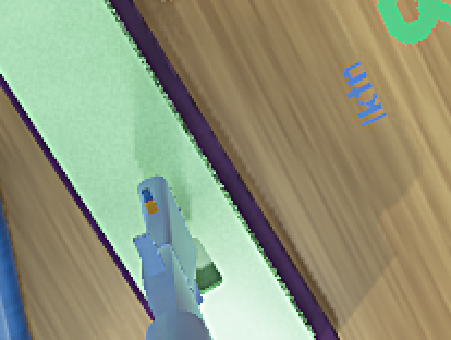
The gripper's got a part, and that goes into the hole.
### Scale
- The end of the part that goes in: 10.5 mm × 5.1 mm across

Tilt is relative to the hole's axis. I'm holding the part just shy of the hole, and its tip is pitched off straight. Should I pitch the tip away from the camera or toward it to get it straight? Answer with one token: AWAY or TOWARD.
AWAY
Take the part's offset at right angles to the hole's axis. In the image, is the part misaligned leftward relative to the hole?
Yes
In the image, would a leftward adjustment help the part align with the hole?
No
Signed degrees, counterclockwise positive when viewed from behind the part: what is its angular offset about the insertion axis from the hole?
-8
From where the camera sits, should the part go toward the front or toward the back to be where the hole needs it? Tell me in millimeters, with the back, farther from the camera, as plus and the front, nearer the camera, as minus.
+12.9 mm
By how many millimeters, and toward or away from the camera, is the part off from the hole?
12.9 mm toward the camera.
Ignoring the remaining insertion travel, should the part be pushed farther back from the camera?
Yes.
